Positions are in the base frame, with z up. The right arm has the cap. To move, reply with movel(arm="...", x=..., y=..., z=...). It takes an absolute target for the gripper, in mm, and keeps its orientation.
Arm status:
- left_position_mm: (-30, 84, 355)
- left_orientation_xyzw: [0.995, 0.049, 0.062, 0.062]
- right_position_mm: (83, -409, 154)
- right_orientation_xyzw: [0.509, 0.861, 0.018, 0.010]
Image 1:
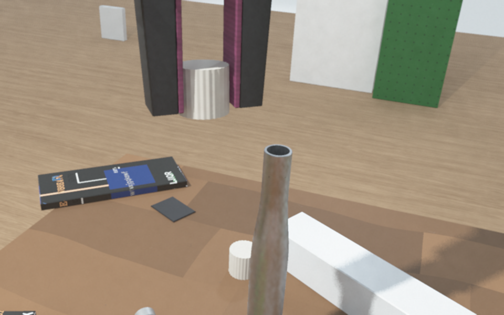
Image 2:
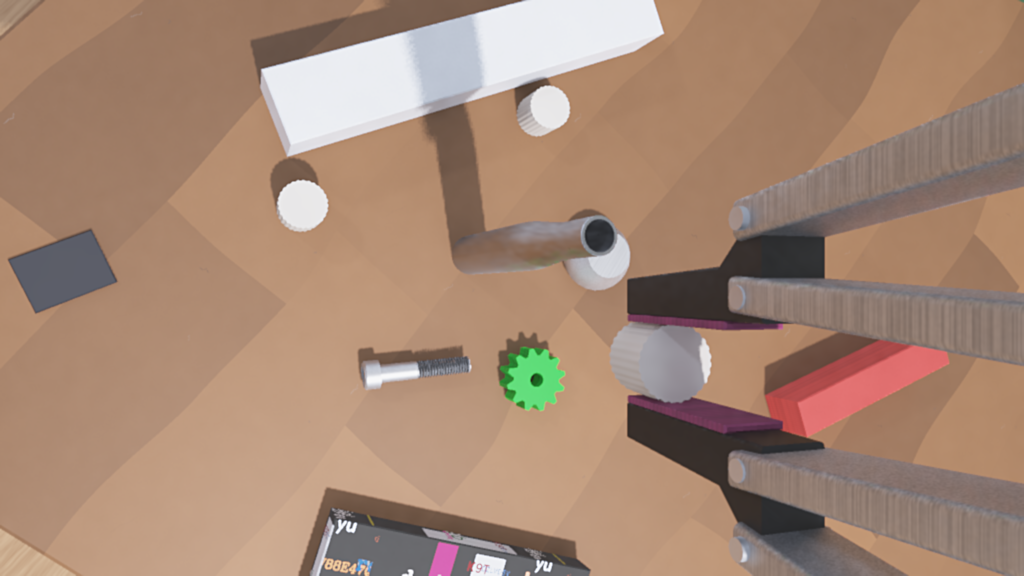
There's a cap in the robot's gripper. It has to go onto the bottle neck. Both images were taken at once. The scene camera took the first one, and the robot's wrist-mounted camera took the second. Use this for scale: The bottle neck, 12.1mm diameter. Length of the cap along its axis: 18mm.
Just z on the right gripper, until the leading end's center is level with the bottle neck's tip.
movel(arm="right", x=83, y=-409, z=132)
